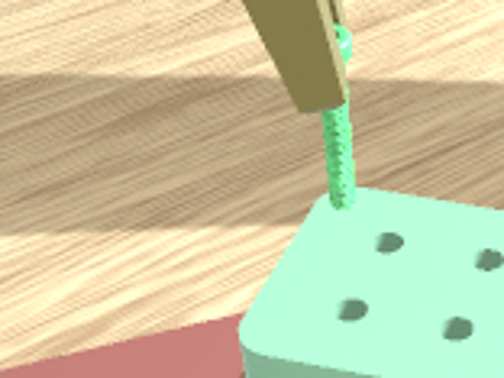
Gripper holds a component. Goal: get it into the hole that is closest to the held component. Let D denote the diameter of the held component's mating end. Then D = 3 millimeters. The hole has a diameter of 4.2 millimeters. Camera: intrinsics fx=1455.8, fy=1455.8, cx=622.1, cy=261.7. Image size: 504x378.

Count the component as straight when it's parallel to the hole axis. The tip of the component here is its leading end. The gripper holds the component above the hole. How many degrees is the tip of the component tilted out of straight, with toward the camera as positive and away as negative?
-5°
